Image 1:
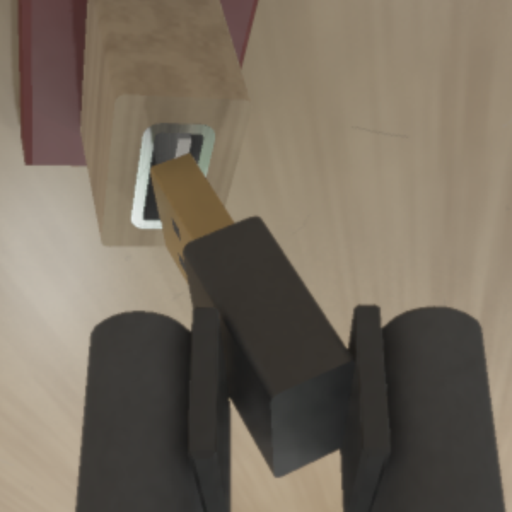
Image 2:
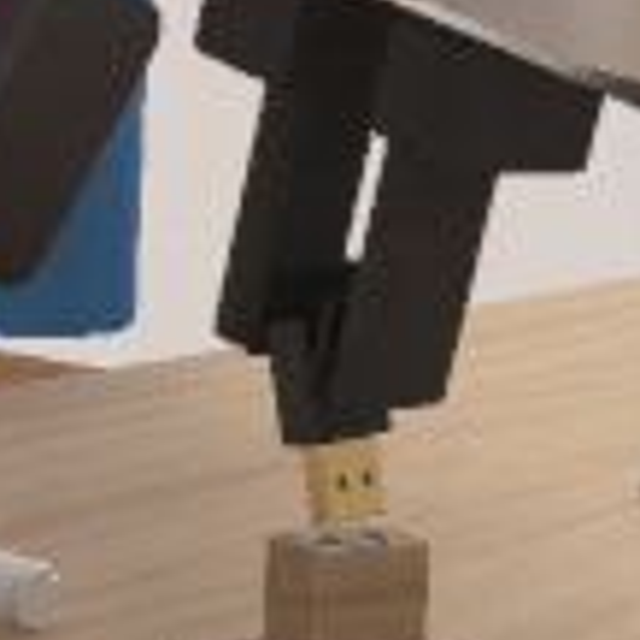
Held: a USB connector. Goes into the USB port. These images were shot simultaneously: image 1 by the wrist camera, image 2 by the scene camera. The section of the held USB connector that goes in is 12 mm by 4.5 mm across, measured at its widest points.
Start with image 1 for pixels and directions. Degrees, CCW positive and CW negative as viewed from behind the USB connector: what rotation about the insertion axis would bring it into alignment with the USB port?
-15°
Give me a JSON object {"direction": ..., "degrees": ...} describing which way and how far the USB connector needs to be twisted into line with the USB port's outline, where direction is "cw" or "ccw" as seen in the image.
{"direction": "cw", "degrees": 15}
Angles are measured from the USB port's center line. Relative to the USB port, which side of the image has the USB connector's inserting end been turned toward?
Left
